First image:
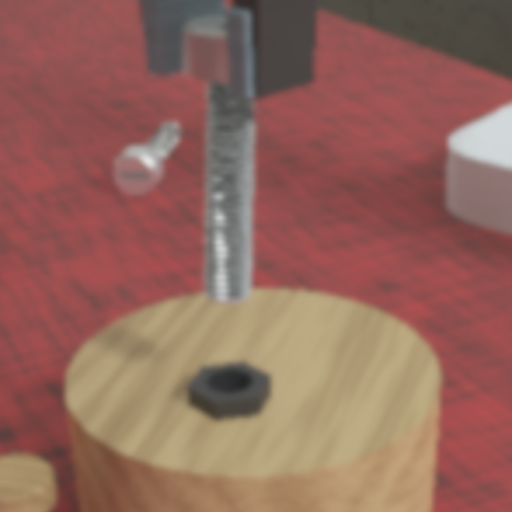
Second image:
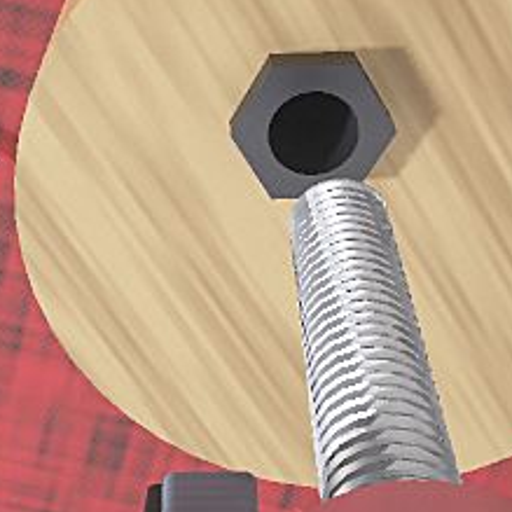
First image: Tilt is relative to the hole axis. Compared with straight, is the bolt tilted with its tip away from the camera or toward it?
It's tilted with its tip toward the camera.
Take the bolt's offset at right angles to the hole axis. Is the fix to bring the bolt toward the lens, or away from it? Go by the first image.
Toward the lens, 1.4 mm.
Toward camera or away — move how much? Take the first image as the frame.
1.4 mm toward the camera.
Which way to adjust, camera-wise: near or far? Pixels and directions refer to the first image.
Near.
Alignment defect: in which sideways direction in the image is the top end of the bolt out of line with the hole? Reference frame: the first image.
Right
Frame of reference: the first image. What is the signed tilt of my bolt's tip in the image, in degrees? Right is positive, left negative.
-3°
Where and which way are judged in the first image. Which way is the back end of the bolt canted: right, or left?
It's canted right.
